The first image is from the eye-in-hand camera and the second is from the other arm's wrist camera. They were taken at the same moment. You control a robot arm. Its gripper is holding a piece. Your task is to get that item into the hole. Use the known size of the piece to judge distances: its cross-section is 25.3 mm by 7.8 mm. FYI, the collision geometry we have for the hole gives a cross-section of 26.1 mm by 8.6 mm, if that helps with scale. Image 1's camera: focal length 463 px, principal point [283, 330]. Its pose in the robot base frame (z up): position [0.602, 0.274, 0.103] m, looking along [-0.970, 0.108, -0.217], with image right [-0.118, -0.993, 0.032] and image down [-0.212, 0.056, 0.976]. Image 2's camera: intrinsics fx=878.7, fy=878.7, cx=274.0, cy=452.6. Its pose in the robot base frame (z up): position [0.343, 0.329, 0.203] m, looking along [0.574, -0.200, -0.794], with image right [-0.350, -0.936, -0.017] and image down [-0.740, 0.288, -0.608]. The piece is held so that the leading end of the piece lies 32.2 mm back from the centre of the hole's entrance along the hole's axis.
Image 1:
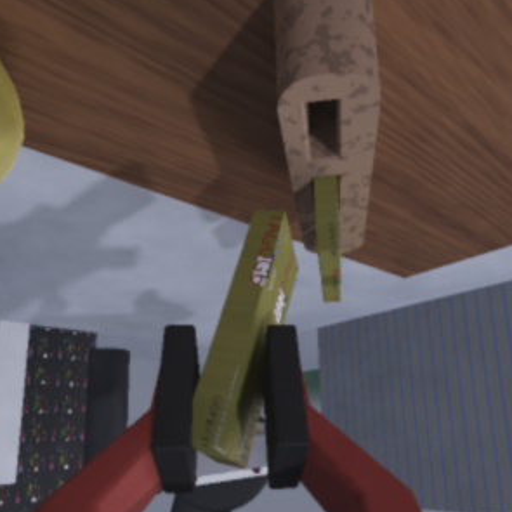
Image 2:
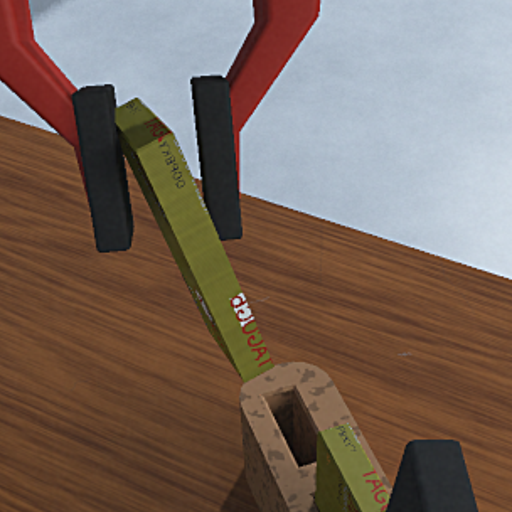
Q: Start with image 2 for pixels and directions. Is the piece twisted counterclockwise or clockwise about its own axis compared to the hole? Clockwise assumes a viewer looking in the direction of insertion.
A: counterclockwise
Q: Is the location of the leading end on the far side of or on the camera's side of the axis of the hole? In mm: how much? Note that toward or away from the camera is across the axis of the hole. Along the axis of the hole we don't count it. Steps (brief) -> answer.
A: Image 2: leading end at [241, 349], hole at [295, 425]
Image 1: leading end at [279, 239], hole at [322, 134]
Let g be the gap along the axis, d the offset away from image 2's camera, and s the offset to the right in image 2
s ≈ -13.3 mm
In image 2 it looks 18.0 mm out along the axis: 0.63 g + 0.77 d + 0.03 s = 18.0
In image 1 it looks 25.2 mm out along the axis: 0.82 g - 0.55 d + 0.19 s = 25.2
Solving: g = 32.2 mm, d = -2.4 mm
So: camera's side, 2.4 mm
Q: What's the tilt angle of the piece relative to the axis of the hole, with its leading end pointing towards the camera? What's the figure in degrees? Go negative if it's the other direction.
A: 8
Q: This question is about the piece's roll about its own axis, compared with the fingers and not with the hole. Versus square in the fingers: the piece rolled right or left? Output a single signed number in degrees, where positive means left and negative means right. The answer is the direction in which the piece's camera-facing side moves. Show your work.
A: Across its leading end, its midline runs from [228, 356] to [253, 343]
Square in the fingers, that would run from [227, 354] to [254, 345]
So it's rolled about 16° right
So: -16
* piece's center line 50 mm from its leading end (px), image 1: [227, 416]
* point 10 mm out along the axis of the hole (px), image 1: [324, 165]
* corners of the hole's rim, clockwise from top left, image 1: [304, 104], [337, 100], [338, 158], [310, 161]
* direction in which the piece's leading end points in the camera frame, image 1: [0.23, -0.89, 0.39]
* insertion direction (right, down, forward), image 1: [-0.03, -0.98, 0.22]
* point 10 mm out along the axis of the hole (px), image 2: [295, 400]
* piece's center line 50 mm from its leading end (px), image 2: [156, 163]
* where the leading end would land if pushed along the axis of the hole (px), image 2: [246, 434]
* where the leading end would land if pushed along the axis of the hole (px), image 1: [275, 134]
